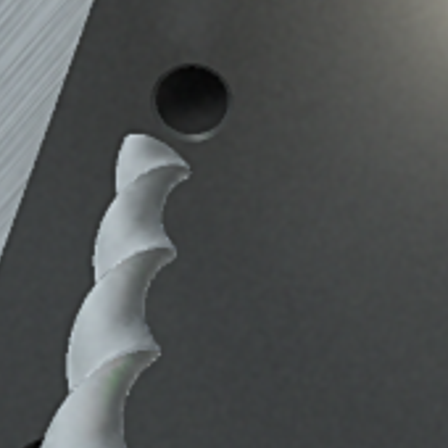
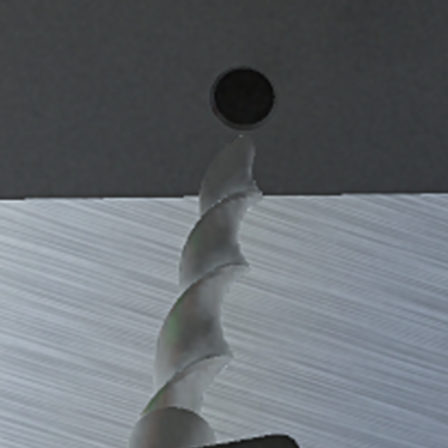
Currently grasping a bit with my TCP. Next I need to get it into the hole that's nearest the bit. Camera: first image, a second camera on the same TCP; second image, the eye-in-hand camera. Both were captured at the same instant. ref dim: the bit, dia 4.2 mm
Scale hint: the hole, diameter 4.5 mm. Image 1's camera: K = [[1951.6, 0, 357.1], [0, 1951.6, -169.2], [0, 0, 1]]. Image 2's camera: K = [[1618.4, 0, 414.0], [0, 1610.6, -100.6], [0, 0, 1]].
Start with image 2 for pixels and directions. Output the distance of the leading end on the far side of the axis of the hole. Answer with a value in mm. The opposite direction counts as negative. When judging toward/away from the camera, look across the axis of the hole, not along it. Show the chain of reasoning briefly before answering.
Image 2: leading end at (239, 161), hole at (244, 98)
Image 1: leading end at (156, 156), hole at (191, 102)
Let g be the gap along the axis, d the offset away from image 2's camera, and s the offset to the right in image 2
s ≈ 0.7 mm
In image 2 it looks 4.3 mm out along the axis: 0.35 g + 0.94 d - 0.01 s = 4.3
In image 1 it looks 3.4 mm out along the axis: 0.36 g - 0.38 d + 0.85 s = 3.4
Solving: g = 9.1 mm, d = 1.2 mm
So: 1.2

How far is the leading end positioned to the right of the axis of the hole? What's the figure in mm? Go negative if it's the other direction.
0.7

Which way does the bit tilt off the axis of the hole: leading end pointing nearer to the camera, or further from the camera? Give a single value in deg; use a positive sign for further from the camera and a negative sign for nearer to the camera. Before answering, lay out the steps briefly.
Leading end at (239, 161)
30 mm back along its center line: (187, 385)
If it were straight, that would be at (187, 385)
The difference has a component of 0.0 px further from the camera
At about 17.69 px/mm, that's 0.0 / 17.69 = 0.0 mm
Its tail end leans asin(0.0 / 30) = 0° that way
So: 0
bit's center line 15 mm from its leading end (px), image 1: (131, 273)
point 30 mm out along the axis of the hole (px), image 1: (149, 333)
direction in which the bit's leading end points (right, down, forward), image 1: [-0.02, -0.22, 0.97]
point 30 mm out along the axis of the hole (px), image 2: (198, 281)
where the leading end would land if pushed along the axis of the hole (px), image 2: (250, 115)
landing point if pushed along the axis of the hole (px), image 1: (168, 101)

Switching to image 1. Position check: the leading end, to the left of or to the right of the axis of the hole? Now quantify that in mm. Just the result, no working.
1.4 mm left

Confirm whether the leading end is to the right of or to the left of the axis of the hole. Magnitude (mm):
1.4 mm left
